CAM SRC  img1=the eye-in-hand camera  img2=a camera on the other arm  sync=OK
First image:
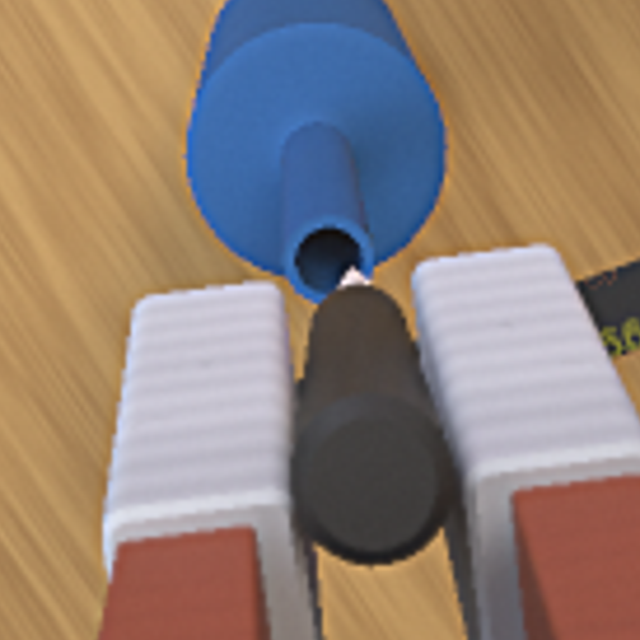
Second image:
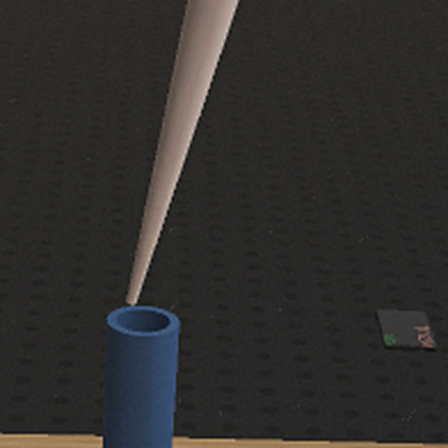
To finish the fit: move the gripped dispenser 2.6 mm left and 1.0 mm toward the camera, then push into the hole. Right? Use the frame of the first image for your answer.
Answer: Not yet. Swing the gripped dispenser's rear end 12° away from the camera, pivoting on its tip. Then make that move, and guide it straight in.
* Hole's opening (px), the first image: [329, 260]
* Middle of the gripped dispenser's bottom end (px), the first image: [353, 275]
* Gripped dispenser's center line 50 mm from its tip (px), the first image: [358, 327]
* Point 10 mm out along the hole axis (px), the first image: [332, 286]
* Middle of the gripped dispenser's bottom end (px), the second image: [130, 302]
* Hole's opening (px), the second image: [143, 320]
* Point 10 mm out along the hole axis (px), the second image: [146, 258]
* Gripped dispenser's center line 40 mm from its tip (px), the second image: [199, 48]
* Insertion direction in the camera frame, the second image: [-0.10, 0.88, 0.47]
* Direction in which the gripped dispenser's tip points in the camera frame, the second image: [-0.29, 0.82, 0.50]
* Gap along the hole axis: 3.7 mm
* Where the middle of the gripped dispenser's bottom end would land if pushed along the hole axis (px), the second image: [129, 325]
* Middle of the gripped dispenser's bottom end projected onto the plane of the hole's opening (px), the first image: [351, 266]
